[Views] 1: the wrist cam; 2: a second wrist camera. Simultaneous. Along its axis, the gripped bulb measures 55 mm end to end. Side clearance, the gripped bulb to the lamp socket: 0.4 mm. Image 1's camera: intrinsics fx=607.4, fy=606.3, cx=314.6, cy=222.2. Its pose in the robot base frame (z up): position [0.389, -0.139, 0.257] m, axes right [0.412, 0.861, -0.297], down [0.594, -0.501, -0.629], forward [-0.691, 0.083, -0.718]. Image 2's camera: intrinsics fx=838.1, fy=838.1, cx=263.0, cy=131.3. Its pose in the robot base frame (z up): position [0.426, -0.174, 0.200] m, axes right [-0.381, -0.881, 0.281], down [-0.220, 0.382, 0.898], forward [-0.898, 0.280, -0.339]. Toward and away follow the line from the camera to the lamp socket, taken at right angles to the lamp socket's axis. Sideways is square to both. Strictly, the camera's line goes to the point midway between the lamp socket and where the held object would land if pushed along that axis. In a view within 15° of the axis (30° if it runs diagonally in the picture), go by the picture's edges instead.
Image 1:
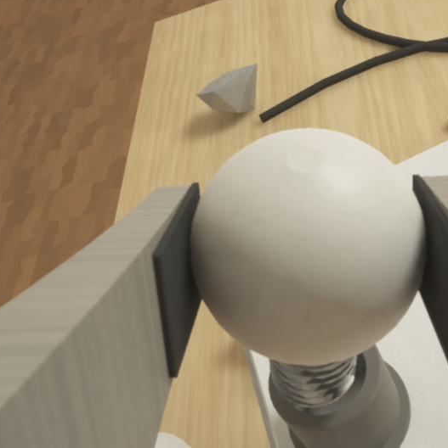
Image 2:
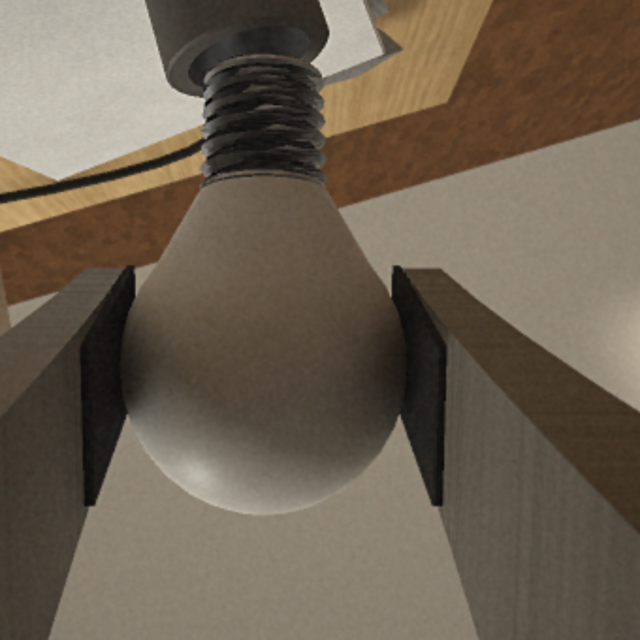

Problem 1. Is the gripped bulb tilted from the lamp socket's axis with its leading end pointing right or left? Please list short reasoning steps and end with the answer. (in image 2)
Leading end at (263, 77)
50 mm back along its center line: (263, 465)
If it were straight, that would be at (382, 447)
The difference has a component of 118.5 px left
At about 8.47 px/mm, that's 118.5 / 8.47 = 14.0 mm
Its back end leans asin(14.0 / 50) = 16° that way, so its leading end points right
Answer: right
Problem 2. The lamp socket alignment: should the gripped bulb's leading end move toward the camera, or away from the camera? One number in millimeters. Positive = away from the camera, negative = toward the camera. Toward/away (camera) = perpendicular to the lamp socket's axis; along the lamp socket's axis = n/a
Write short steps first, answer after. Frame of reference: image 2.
Image 2: leading end at (263, 77), lamp socket at (249, 59)
Image 1: leading end at (313, 369), lamp socket at (323, 372)
Let g be the gap along the axis, d the offset away from image 2's camera, and s the offset to the right in image 2
s ≈ 1.1 mm
In image 2 it looks 2.9 mm out along the axis: 0.91 g + 0.42 d = 2.9
In image 1 it looks 1.5 mm out along the axis: 0.52 g + 0.8 d + 0.28 s = 1.5
Solving: g = 3.6 mm, d = -0.8 mm
Answer: 0.8
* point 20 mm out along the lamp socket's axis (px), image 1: (291, 321)
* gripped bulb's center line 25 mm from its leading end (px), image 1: (310, 295)
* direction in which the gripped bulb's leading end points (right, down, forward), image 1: [0.02, 0.67, 0.74]
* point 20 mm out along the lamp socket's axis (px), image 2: (290, 190)
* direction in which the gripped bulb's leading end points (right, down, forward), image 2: [0.00, -0.94, 0.35]
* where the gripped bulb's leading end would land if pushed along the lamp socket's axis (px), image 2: (256, 54)
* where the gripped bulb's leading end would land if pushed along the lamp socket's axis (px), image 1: (318, 377)
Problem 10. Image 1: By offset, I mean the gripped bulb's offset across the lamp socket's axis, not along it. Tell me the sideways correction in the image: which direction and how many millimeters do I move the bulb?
Right, 1.4 mm
